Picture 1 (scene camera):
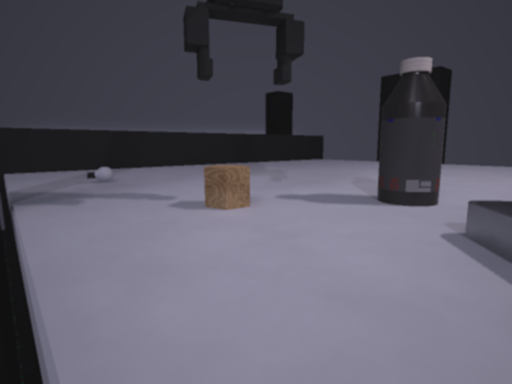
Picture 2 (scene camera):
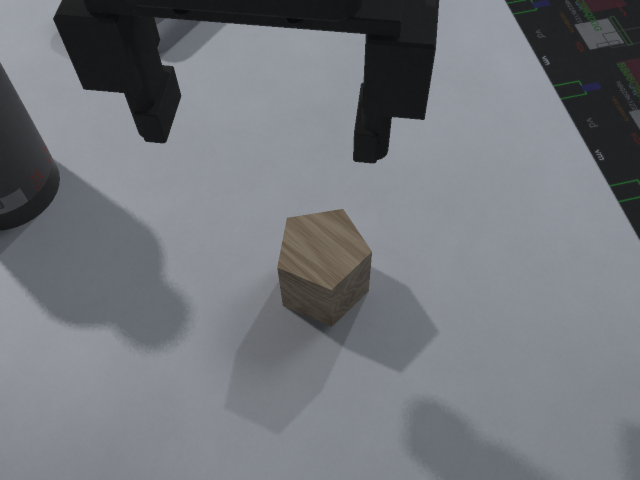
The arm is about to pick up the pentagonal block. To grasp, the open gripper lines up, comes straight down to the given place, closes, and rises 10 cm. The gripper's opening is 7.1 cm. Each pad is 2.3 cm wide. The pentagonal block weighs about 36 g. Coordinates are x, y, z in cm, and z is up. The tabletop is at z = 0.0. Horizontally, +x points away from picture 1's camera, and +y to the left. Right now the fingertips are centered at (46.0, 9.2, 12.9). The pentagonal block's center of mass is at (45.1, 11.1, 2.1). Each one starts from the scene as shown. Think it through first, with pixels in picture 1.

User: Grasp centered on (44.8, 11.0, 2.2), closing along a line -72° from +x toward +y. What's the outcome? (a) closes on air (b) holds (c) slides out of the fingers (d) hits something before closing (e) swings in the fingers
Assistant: Open fingertips: (194, 186) and (261, 183)
Their height above the table: 2.2 cm
Way in: clear.
The fingers overlap it by 1.9 cm from their tips.
Width at the pads: 4.3 cm
Once gripped, the pads press on it head-on.
Weight: about 36 g
Center of mass: (227, 186), 0.4 cm horizontally from the middle of where it's gripped
The pads can hold that.
Answer: b

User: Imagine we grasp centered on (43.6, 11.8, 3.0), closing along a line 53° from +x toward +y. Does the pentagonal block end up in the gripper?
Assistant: Open fingertips: (195, 176) and (247, 180)
Their height above the table: 3.0 cm
Way in: clear.
The fingers overlap it by 1.1 cm from their tips.
Width at the pads: 3.8 cm
Once gripped, the pads press on it about 20° from head-on.
Weight: about 36 g
Center of mass: (227, 186), 1.4 cm horizontally from the middle of where it's gripped
The pads can hold that.
Answer: Yes.

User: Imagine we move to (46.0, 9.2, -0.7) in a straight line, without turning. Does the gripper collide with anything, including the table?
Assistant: Path of the gripper's tip: (245, 80) to (246, 209)
Height above the table: 12.9 cm to -0.7 cm
After 8.8 cm, a finger hits the pentagonal block at (214, 167).
Answer: Yes
